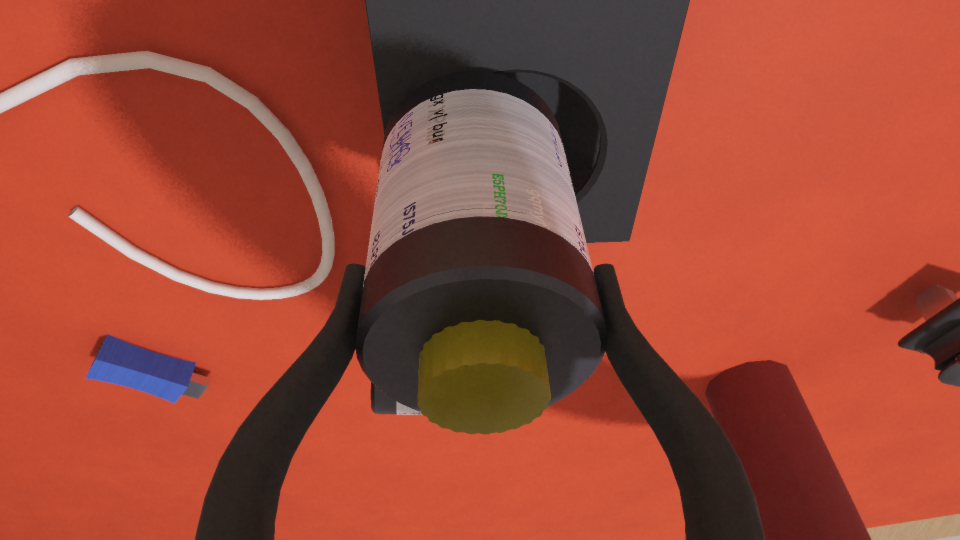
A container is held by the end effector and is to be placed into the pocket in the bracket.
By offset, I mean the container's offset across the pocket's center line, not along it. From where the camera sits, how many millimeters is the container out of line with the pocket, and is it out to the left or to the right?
13.9 mm, to the left
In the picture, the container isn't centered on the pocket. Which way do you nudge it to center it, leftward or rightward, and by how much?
Rightward, 13.9 mm
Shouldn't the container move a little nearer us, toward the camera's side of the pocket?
No
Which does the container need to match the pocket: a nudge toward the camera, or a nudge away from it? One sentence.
It needs a nudge away from the camera.
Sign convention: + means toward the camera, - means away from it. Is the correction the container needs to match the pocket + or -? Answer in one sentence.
The correction is -.
